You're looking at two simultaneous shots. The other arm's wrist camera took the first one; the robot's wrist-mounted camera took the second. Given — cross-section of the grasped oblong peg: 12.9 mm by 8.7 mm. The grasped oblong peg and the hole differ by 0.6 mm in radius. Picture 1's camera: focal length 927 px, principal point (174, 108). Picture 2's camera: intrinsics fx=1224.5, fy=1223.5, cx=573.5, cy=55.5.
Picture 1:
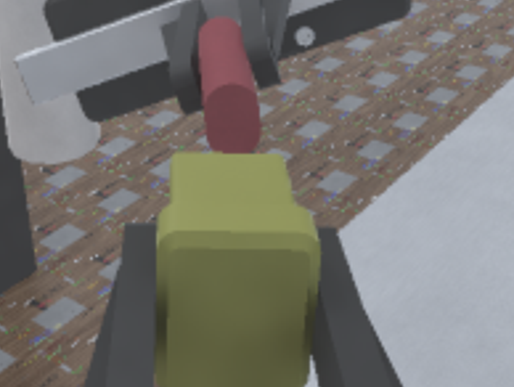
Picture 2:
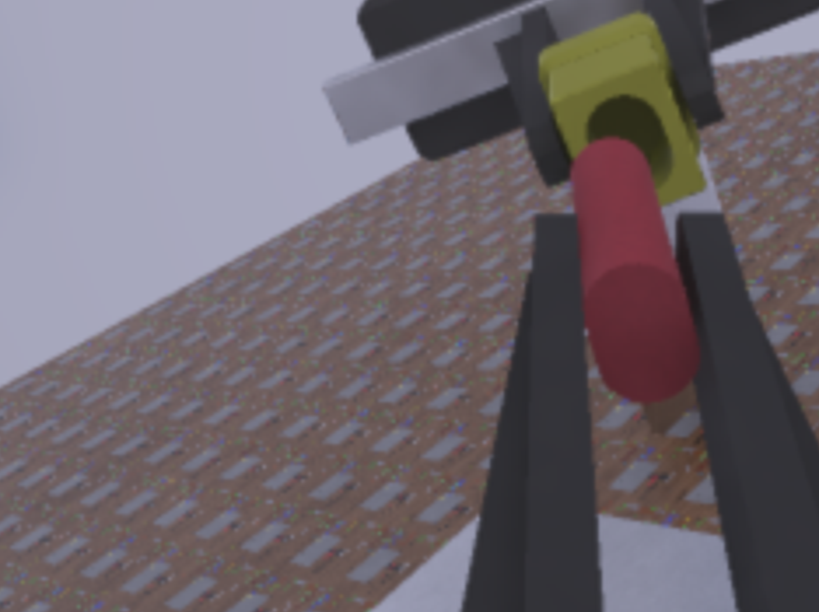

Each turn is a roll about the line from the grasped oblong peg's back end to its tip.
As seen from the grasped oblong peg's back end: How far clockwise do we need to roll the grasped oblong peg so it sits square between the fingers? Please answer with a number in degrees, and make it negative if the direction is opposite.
15.3
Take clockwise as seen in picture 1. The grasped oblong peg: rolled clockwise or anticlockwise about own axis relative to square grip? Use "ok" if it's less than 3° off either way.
Clockwise
